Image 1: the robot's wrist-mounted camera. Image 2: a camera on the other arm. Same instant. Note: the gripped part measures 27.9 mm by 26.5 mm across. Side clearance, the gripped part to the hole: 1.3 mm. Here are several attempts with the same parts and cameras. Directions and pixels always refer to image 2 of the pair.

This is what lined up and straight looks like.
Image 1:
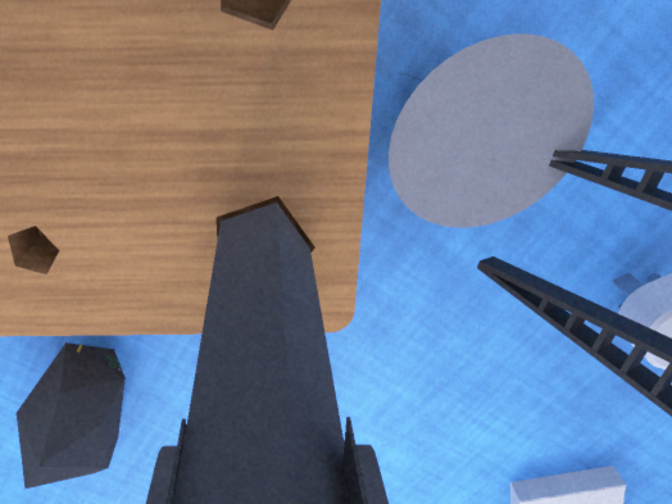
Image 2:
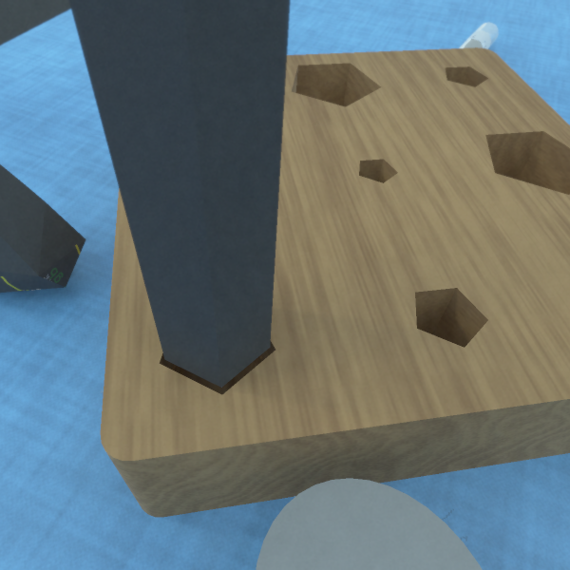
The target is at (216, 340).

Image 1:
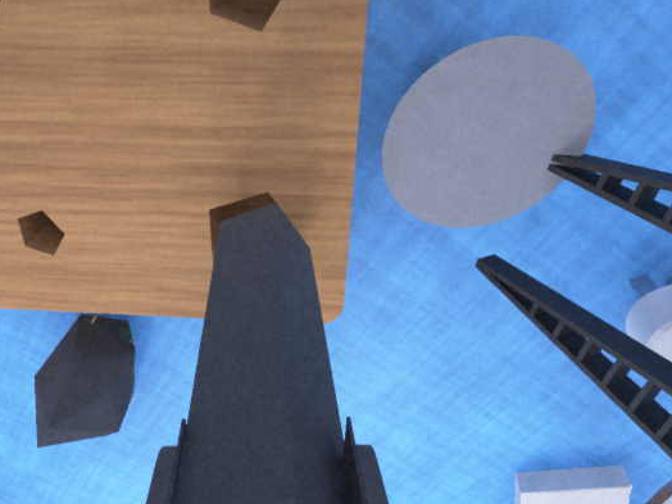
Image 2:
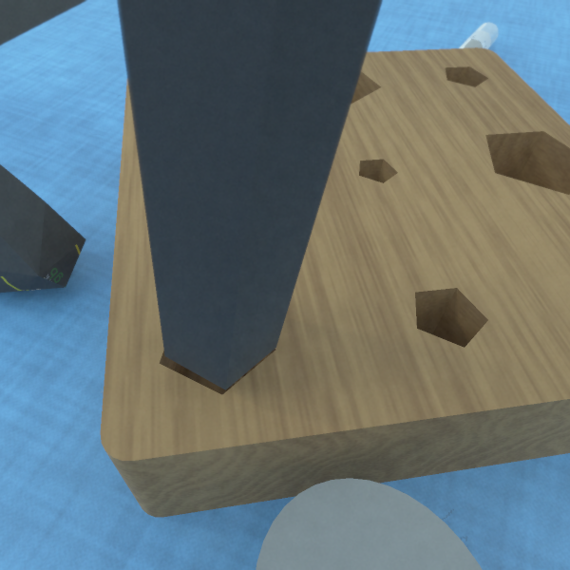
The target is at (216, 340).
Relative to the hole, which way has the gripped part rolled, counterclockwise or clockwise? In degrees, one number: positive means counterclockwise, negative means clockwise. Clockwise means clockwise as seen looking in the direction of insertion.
0
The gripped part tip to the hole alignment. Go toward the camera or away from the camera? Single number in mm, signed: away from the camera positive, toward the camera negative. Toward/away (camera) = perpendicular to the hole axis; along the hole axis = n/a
+4
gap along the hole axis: 7 mm

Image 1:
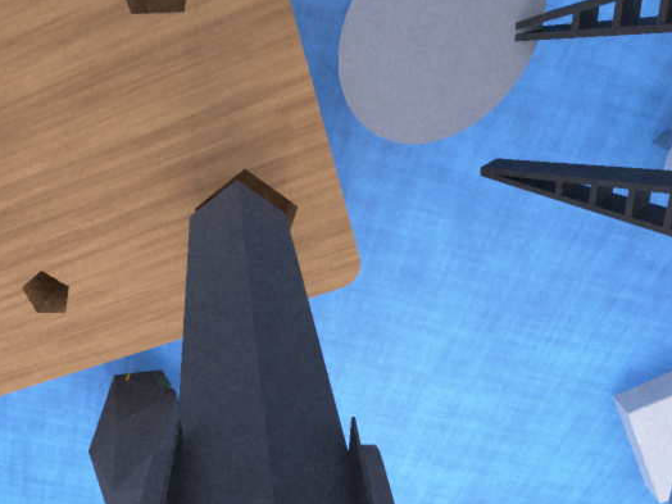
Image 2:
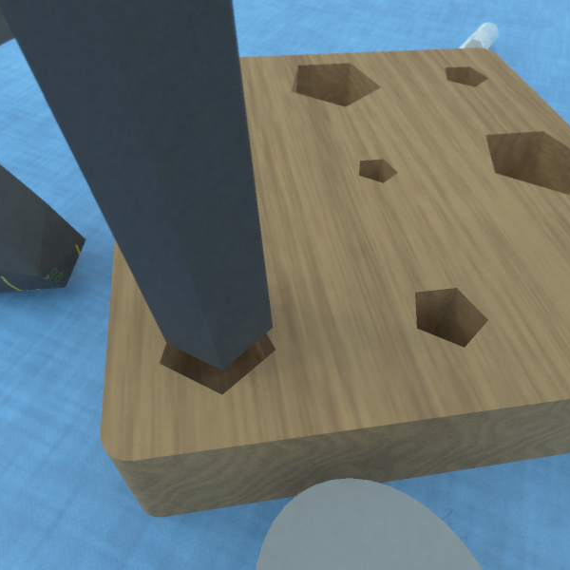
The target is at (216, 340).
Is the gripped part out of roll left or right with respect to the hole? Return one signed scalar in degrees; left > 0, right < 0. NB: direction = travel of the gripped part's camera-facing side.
+2
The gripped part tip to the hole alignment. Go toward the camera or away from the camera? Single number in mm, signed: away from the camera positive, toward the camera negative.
-2
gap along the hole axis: 6 mm

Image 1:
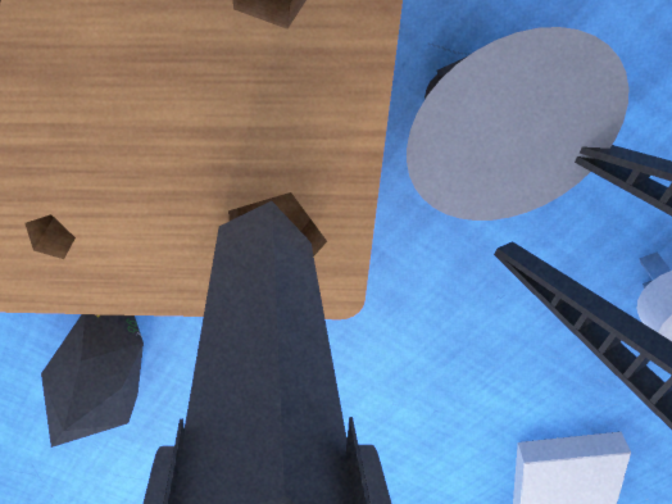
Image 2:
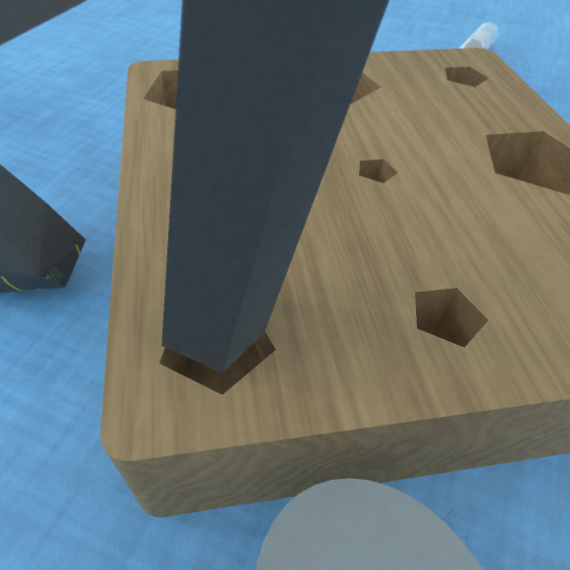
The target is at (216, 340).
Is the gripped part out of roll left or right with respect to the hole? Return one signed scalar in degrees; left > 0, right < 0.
-7
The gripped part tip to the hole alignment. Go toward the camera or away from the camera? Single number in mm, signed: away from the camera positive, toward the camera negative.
-3
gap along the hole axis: 3 mm

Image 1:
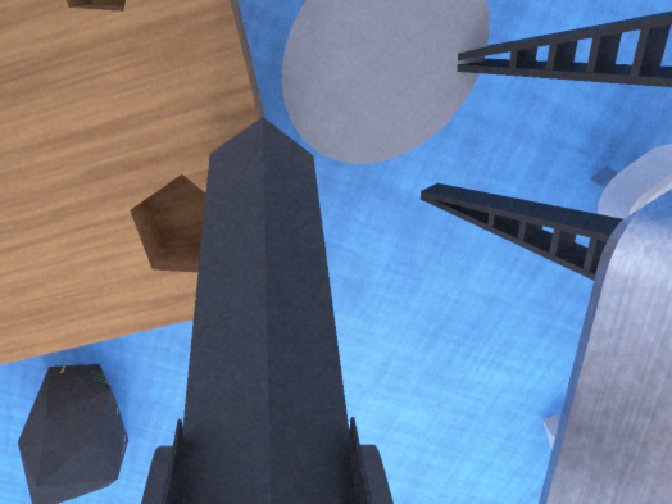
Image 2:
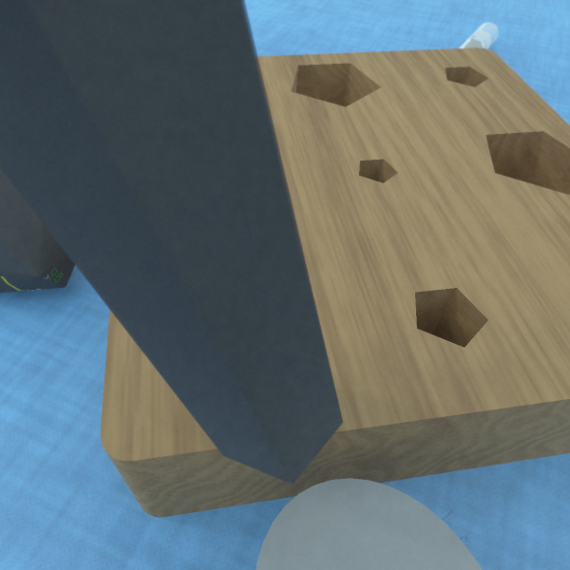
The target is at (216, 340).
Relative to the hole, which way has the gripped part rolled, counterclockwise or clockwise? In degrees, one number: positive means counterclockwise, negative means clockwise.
+2
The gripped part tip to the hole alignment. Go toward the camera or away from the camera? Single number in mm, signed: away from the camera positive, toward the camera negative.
+26
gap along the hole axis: 5 mm
